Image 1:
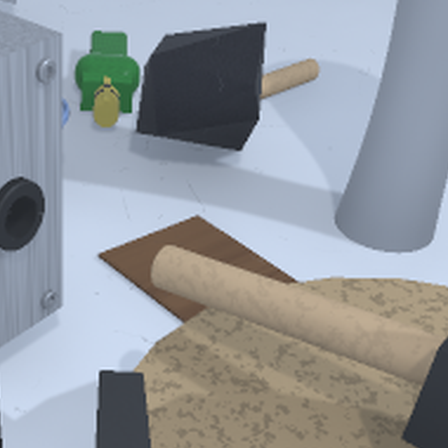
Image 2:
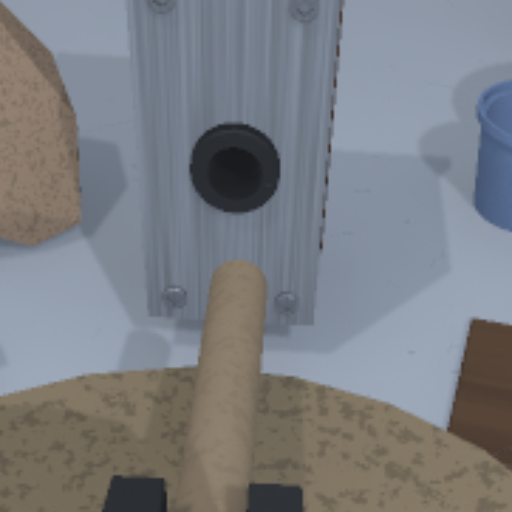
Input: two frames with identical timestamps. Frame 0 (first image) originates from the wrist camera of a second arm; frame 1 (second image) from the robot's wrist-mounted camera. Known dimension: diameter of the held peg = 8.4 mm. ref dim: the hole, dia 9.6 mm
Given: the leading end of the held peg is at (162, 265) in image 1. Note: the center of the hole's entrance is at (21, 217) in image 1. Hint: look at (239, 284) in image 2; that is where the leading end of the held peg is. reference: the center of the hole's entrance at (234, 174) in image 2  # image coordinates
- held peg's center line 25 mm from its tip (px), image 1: (274, 305)
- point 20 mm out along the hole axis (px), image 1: (93, 254)
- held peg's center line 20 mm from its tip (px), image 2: (230, 358)
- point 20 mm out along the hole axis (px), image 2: (227, 241)
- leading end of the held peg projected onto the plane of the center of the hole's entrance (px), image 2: (250, 158)
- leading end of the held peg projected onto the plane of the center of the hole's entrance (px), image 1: (29, 200)

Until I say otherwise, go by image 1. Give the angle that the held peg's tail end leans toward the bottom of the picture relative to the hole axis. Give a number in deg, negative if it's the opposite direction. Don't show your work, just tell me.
-5

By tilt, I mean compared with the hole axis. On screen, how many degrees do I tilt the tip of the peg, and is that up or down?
5°, up

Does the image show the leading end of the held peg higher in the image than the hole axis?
yes

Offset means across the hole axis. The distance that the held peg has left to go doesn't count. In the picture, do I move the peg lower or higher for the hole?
Move it lower in the picture.

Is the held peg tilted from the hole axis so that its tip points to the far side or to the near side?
far side

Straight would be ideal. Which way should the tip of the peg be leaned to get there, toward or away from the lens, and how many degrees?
Toward the lens, 5°

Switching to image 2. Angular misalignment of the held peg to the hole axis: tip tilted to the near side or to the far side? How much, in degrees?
7° to the far side
